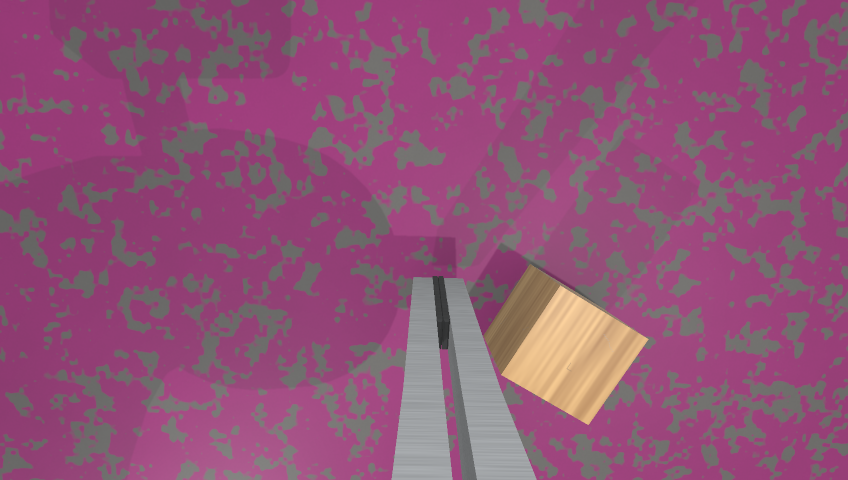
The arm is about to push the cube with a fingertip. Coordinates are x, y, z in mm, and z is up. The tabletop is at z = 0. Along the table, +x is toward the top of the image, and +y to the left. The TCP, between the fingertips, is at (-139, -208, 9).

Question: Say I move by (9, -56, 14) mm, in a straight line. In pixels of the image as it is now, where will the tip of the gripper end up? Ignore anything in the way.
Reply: (608, 272)

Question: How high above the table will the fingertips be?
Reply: 23 mm

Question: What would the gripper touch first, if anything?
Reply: The cube
